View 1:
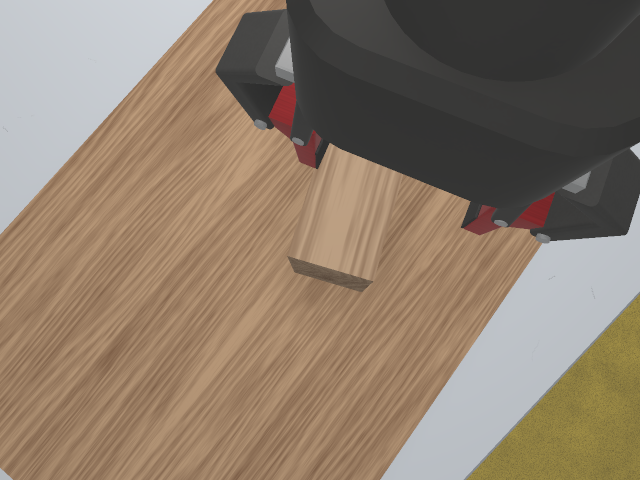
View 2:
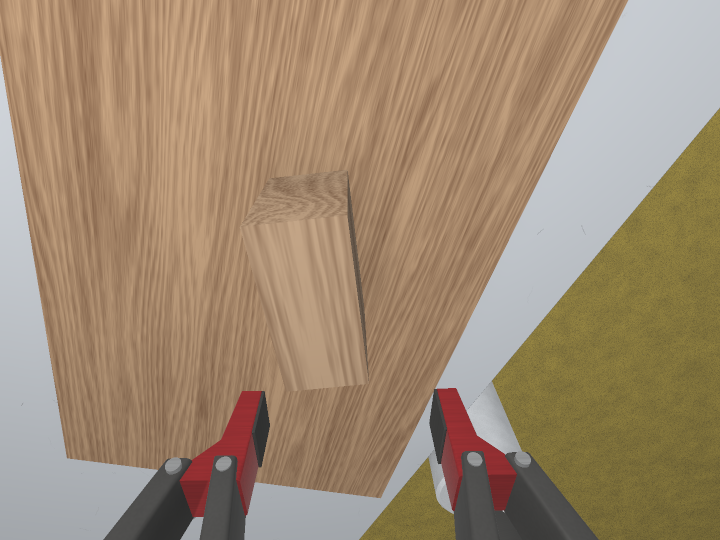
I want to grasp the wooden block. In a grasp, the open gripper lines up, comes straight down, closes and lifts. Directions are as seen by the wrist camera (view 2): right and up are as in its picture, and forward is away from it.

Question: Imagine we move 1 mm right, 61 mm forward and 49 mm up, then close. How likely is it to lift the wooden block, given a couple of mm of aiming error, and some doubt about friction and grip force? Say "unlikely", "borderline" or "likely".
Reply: unlikely

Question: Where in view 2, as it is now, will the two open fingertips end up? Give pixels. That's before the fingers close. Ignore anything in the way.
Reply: (296, 278) and (413, 278)

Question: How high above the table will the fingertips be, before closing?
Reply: 43 mm
